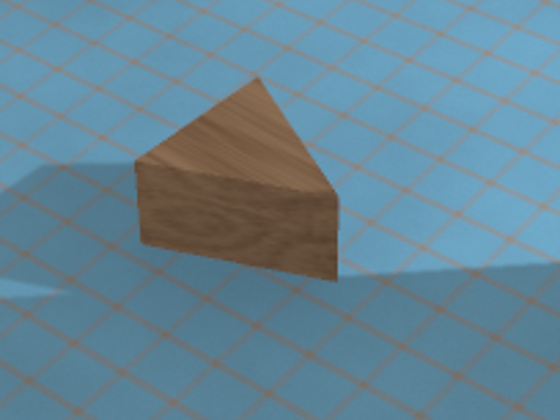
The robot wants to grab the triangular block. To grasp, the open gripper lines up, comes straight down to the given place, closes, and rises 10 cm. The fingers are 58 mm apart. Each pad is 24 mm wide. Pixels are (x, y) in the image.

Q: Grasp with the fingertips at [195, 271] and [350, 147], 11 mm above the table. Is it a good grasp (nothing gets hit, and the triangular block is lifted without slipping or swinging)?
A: Yes.
